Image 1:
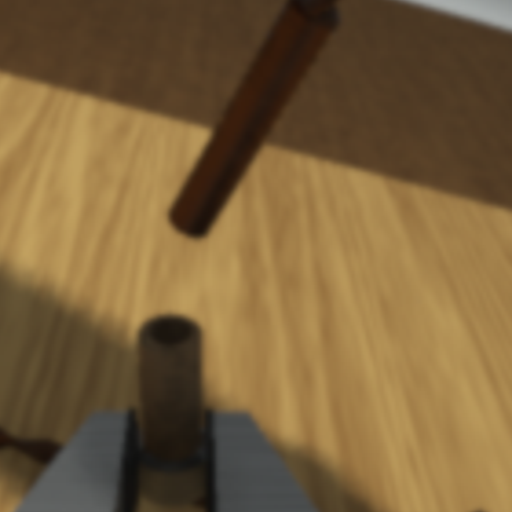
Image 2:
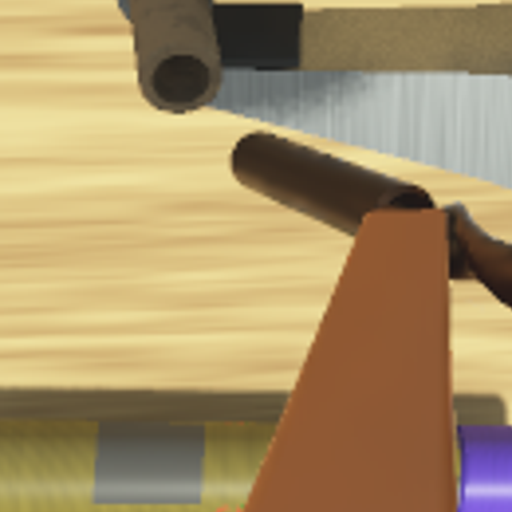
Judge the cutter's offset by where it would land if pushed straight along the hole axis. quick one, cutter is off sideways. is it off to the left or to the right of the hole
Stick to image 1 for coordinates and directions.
to the right

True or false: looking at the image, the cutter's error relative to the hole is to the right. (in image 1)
True

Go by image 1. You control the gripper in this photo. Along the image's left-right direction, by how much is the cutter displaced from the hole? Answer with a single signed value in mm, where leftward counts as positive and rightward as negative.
-3 mm

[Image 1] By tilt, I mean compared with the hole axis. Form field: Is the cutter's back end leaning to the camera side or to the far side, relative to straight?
The back end leans 16° to the camera side.

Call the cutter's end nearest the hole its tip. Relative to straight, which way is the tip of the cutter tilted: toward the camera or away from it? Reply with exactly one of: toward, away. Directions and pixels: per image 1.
away

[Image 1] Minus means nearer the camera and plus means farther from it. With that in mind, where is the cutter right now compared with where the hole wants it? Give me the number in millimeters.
-6 mm

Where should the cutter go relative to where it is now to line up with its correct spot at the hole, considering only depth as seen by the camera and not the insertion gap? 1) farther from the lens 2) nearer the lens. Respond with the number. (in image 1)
1

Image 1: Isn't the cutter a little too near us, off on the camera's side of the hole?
Yes

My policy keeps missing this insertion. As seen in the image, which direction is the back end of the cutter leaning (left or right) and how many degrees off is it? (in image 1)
Right, 22 degrees

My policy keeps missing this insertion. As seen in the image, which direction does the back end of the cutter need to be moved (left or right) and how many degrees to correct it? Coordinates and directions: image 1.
Left, 22 degrees

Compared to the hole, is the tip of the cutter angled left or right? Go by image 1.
Left.
